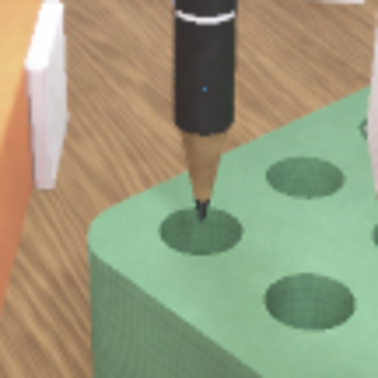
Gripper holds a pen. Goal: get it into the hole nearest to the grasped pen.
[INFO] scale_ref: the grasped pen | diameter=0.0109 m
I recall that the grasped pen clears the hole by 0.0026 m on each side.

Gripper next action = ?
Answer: It's lined up and straight, so push it straight in.

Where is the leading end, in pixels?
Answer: (202, 220)

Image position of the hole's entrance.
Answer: (200, 230)

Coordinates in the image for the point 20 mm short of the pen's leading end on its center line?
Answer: (203, 128)

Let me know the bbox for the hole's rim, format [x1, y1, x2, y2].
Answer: [158, 206, 242, 255]

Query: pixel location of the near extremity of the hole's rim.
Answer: (200, 255)

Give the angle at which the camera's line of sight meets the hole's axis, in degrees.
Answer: 55

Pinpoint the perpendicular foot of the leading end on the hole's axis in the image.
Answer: (201, 215)

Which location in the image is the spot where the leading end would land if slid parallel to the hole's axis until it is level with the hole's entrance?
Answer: (201, 235)

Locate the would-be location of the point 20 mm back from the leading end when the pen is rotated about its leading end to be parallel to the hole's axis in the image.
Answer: (203, 128)
